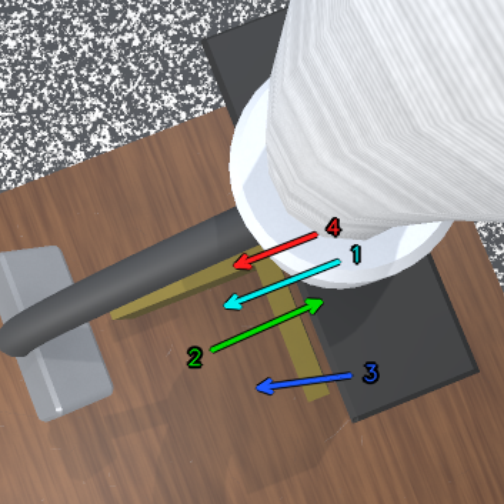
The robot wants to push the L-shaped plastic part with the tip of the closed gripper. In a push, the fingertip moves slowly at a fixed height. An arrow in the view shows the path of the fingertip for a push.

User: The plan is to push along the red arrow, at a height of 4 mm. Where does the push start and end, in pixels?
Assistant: From [315, 234] to [236, 265]

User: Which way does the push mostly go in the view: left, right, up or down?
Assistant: left

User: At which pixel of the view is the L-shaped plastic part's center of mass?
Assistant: [240, 301]

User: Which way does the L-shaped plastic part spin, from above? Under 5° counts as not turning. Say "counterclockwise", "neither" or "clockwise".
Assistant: counterclockwise
